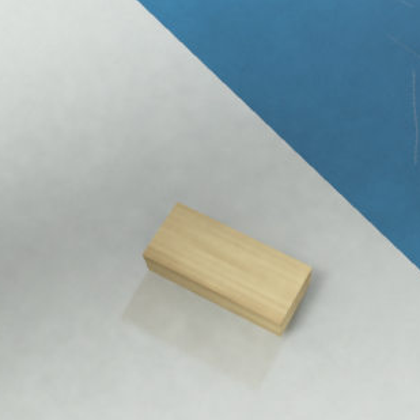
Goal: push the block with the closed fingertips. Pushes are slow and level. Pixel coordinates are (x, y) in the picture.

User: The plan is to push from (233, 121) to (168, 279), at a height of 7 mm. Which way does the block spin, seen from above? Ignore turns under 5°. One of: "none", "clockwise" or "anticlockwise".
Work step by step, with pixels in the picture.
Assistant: In the picture, it goes mostly down.
The center of mass is at (228, 268).
The push's line passes left of the center of mass.
Pushing down, left of the center of mass, turns it counterclockwise.
Answer: anticlockwise
